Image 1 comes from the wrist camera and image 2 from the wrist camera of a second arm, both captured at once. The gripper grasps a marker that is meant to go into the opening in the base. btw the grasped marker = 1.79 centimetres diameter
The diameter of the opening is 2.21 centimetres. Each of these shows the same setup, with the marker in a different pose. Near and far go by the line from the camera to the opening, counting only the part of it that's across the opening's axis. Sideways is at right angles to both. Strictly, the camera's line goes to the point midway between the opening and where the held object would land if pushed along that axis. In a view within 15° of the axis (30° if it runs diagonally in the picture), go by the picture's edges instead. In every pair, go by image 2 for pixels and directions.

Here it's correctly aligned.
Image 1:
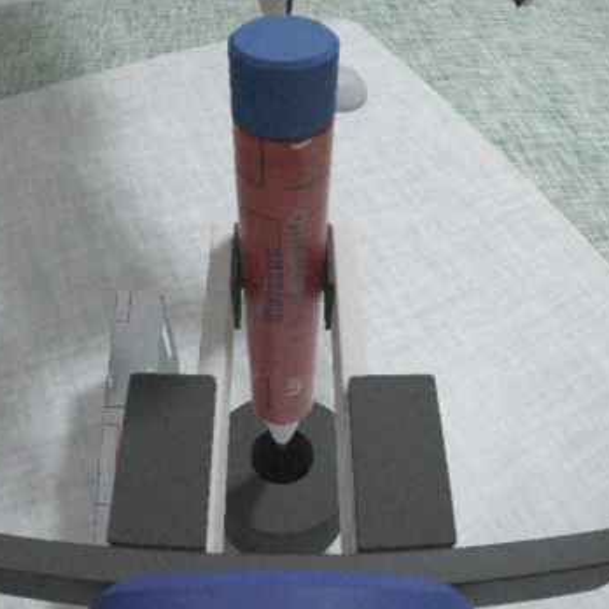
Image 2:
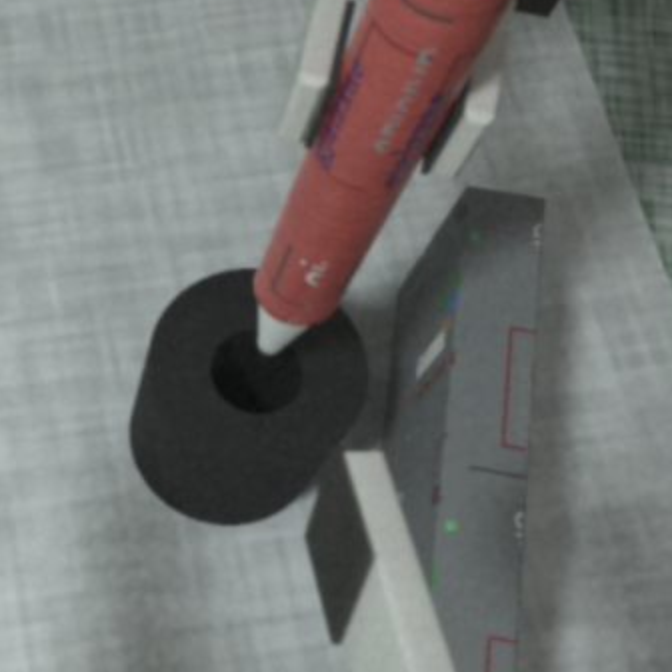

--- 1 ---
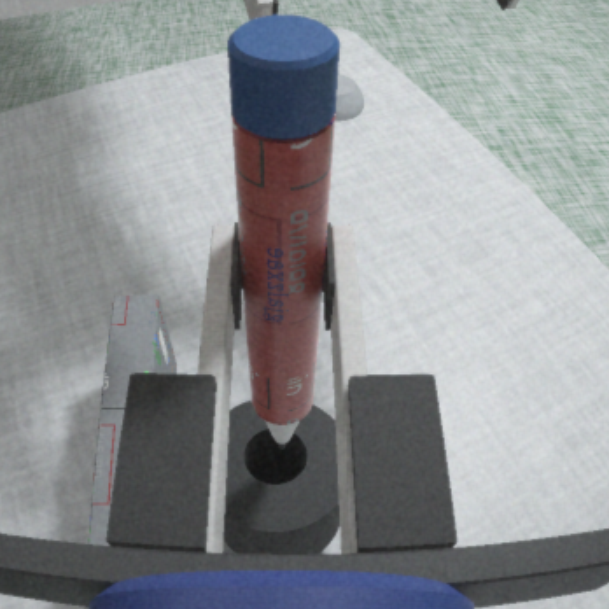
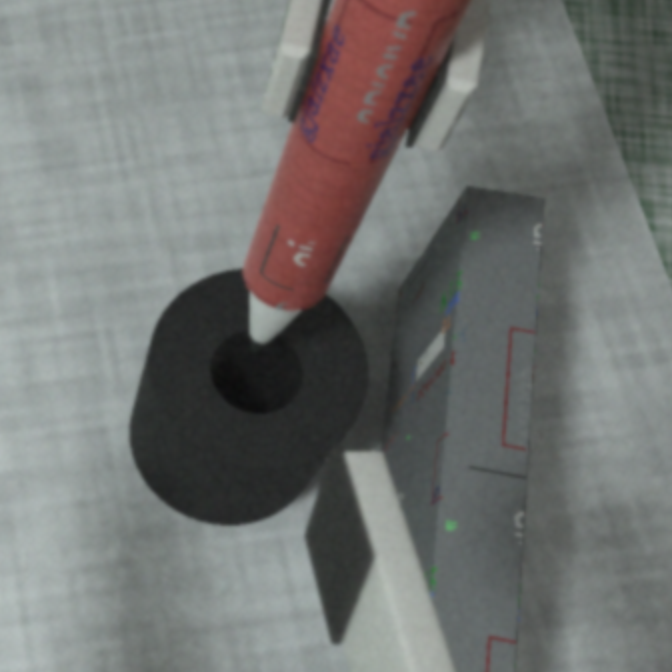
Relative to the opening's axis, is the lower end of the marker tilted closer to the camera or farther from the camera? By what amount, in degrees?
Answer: Closer, 1°

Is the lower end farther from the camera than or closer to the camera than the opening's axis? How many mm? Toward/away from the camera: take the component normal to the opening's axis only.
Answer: Farther, 0.5 mm

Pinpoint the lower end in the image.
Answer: (254, 349)

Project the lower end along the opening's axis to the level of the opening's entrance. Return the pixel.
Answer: (247, 365)

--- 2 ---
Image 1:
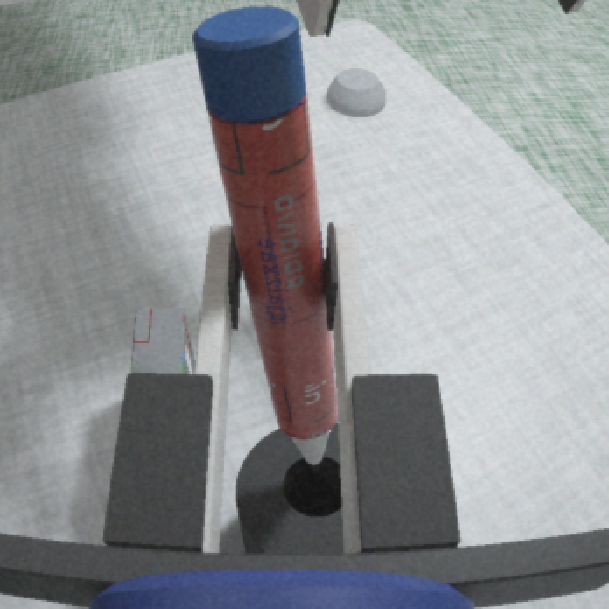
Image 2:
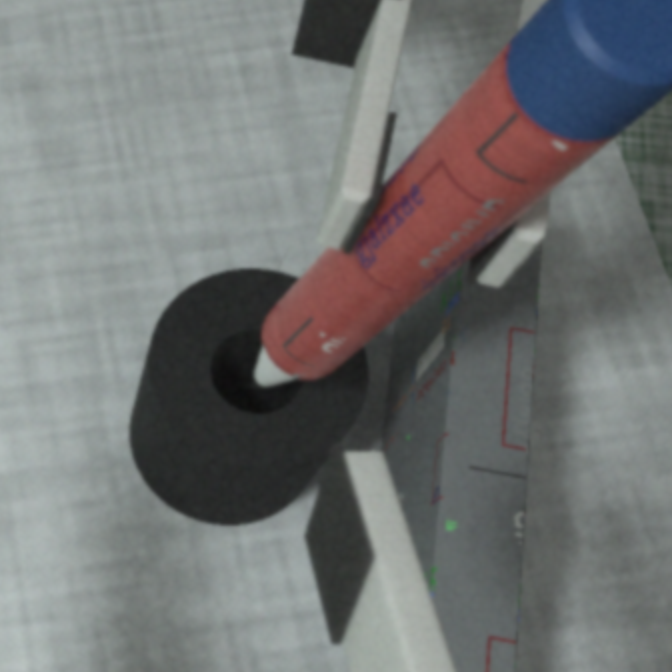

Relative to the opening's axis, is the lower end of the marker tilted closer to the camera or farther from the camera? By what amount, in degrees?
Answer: Farther, 4°

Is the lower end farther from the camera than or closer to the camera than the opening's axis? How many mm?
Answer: Closer, 4.7 mm

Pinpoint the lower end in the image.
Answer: (254, 385)

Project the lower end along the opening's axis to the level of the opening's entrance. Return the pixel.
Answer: (253, 389)

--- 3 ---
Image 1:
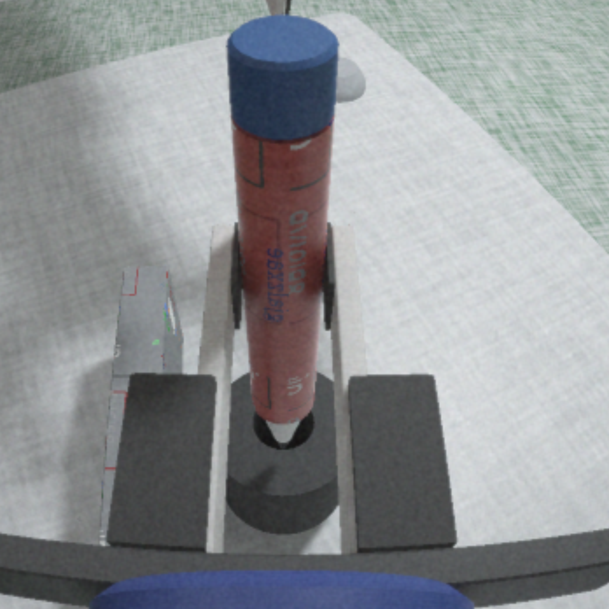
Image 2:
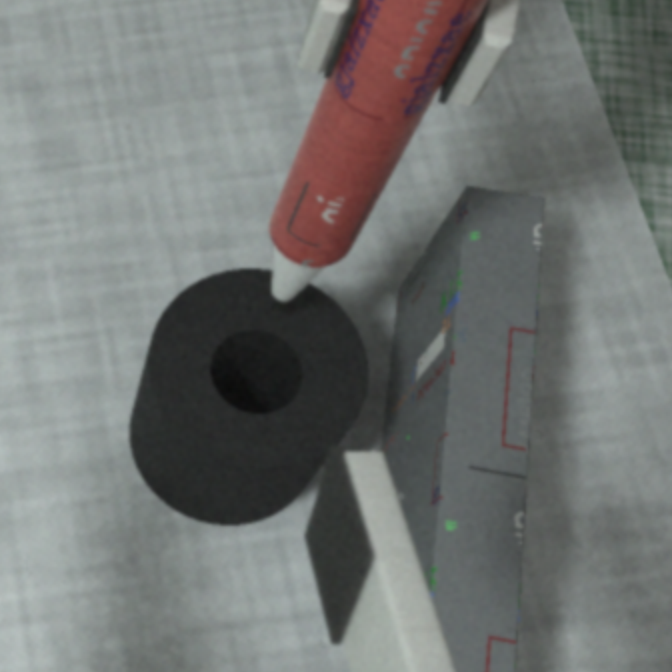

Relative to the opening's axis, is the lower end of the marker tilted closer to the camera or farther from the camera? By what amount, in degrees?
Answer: 0°

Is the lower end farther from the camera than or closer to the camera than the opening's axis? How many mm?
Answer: Farther, 13.1 mm

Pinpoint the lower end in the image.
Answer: (275, 308)

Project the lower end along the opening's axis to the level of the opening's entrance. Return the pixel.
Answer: (268, 323)

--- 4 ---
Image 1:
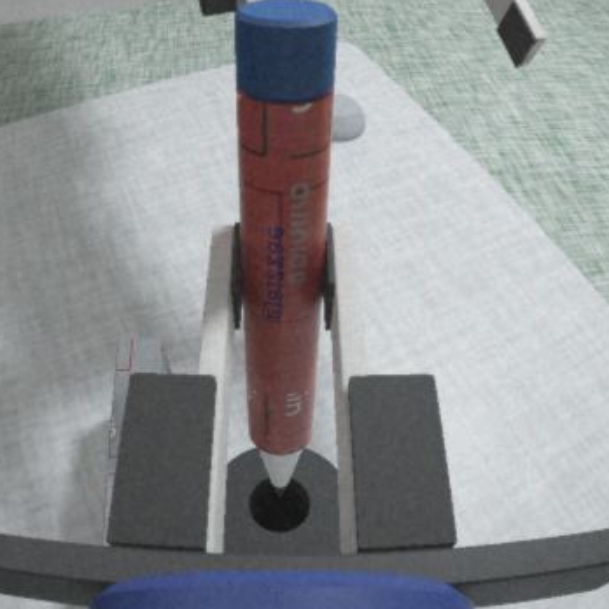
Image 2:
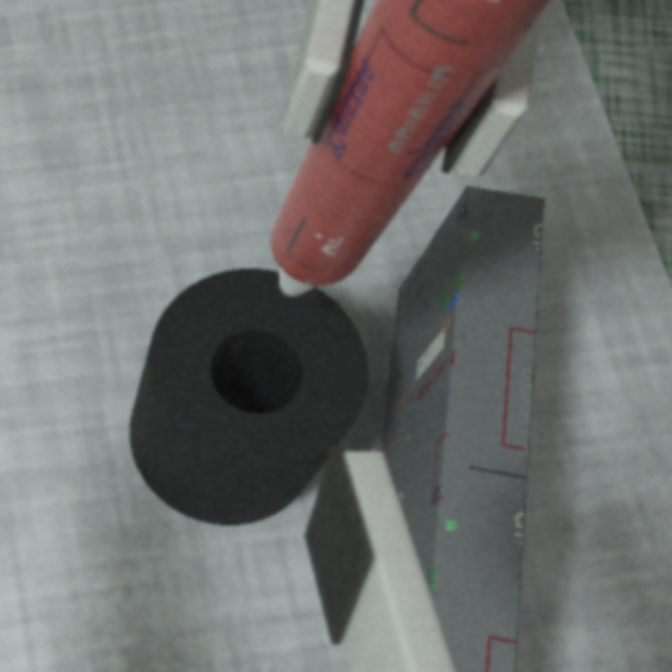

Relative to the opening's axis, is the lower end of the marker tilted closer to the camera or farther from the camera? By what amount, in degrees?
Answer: Farther, 11°

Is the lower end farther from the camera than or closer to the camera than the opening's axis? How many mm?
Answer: Farther, 6.0 mm

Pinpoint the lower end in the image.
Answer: (285, 296)

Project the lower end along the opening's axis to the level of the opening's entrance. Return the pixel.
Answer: (260, 348)

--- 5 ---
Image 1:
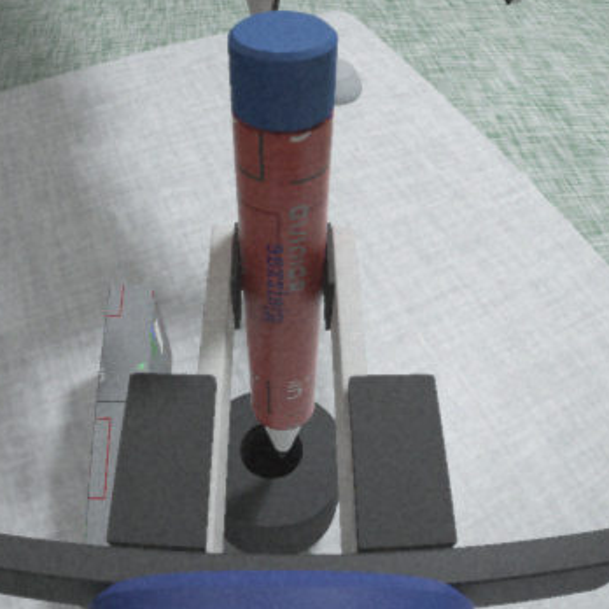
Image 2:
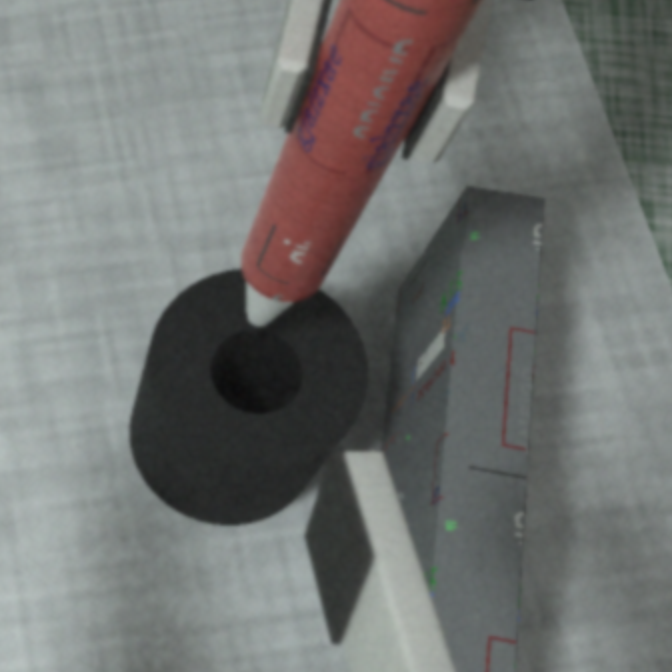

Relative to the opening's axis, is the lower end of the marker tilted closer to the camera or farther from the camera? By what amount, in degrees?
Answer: Farther, 3°

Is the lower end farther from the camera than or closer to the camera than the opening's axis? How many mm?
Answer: Farther, 5.0 mm

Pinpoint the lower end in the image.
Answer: (252, 330)

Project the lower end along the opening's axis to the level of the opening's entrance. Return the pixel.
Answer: (245, 346)
